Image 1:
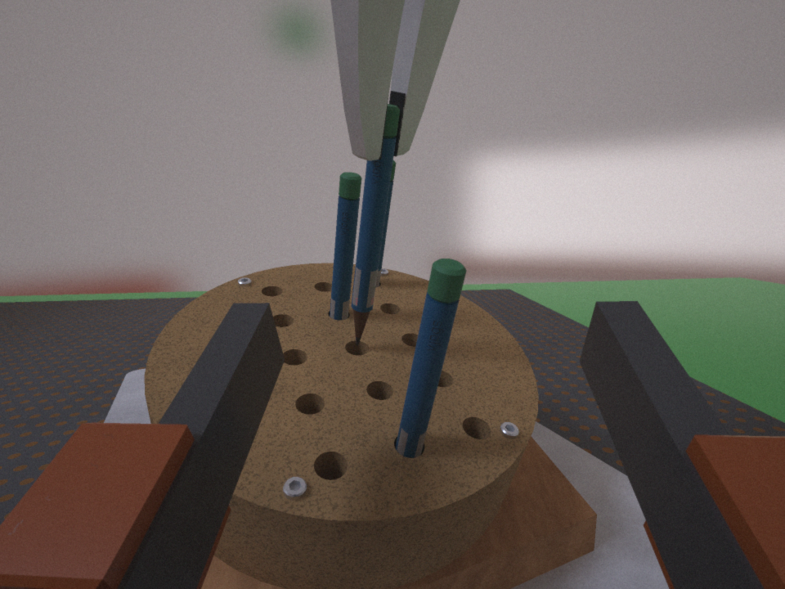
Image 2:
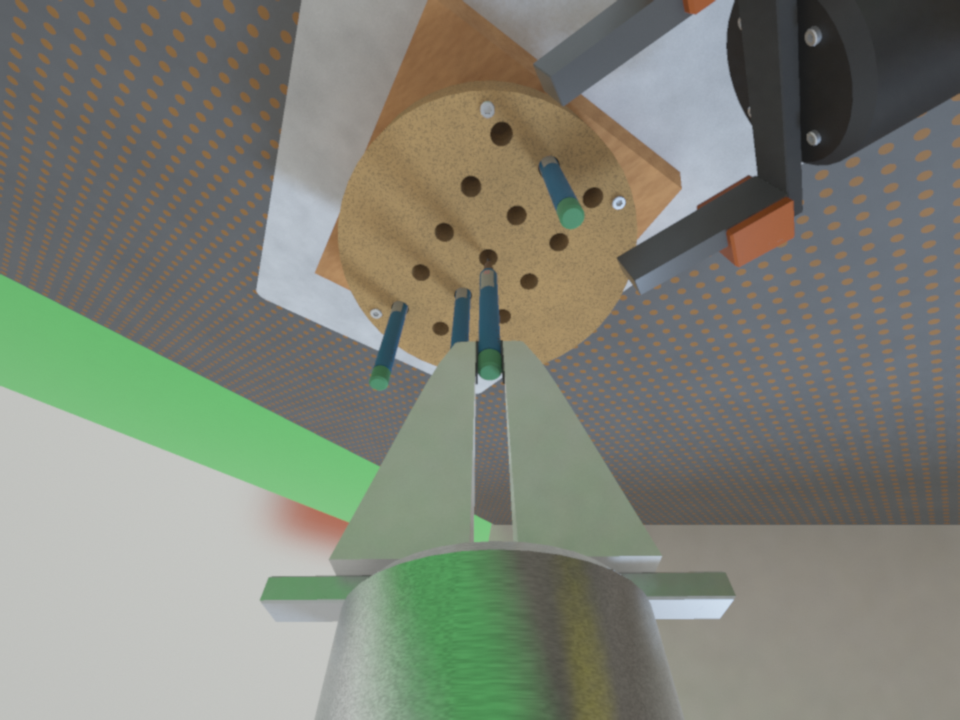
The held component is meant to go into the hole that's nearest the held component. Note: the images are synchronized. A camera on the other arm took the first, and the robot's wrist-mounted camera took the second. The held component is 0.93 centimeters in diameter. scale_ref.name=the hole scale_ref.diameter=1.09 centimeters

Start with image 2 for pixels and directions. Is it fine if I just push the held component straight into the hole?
Yes. It's lined up and straight, so push it straight in.
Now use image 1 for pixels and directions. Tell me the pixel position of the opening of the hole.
(357, 347)
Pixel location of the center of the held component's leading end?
(357, 345)
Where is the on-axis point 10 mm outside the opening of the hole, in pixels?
(359, 329)
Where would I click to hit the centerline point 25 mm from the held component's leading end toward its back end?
(363, 297)
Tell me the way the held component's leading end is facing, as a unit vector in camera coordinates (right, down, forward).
[-0.14, 0.86, 0.49]
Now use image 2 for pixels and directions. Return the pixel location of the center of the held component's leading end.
(488, 259)
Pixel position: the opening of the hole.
(488, 257)
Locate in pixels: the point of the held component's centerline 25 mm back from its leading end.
(488, 279)
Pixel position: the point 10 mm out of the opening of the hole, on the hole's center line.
(488, 265)
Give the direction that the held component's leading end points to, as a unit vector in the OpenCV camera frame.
[0.01, -0.61, 0.79]
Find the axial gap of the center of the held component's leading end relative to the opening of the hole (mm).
1.6
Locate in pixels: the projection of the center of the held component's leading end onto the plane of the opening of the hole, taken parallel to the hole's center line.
(488, 258)
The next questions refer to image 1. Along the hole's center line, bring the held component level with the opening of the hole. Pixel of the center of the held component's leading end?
(357, 347)
